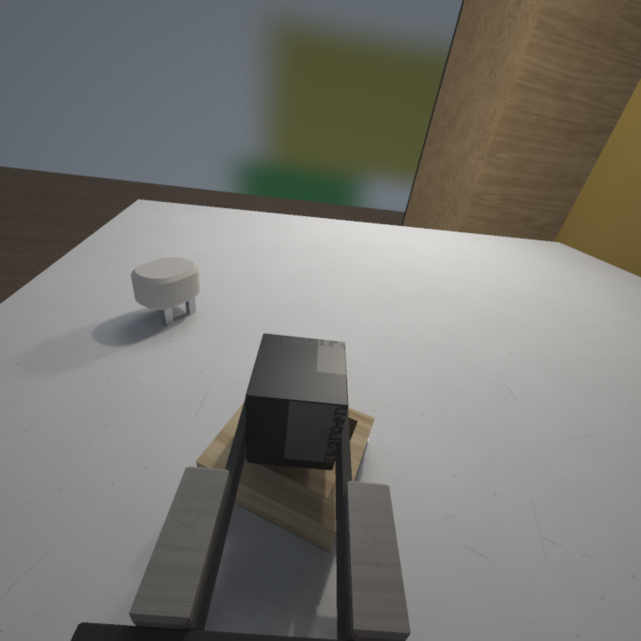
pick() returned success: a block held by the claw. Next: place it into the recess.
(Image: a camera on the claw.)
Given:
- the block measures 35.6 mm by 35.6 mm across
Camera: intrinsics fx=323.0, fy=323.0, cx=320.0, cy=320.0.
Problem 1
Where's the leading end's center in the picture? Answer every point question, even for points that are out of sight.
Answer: [294, 430]

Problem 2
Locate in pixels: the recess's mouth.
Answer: [303, 436]

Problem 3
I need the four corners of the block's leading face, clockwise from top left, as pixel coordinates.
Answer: [262, 397], [331, 404], [331, 470], [248, 462]

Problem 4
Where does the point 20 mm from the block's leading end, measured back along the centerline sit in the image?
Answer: [297, 401]

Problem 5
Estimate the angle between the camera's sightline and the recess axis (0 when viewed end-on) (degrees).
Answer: 35

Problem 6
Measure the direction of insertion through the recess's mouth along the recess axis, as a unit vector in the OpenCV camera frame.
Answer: [-0.12, 0.81, 0.57]

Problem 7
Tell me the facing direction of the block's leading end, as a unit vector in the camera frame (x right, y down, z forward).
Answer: [-0.12, 0.81, 0.57]

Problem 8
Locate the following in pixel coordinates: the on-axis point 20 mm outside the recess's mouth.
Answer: [307, 408]

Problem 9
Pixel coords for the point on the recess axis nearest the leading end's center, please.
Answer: [303, 434]

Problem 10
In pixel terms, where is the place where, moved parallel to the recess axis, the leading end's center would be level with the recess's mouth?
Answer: [293, 432]

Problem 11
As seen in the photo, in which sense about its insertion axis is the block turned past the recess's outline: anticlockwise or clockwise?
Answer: anticlockwise

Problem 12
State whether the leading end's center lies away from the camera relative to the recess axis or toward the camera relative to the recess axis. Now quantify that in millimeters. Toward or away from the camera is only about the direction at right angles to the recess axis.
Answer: 1 mm away

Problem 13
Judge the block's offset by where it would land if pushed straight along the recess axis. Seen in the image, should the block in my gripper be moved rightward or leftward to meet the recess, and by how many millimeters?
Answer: Rightward, 4 mm

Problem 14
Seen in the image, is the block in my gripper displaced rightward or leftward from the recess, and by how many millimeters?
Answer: Leftward, 4 mm
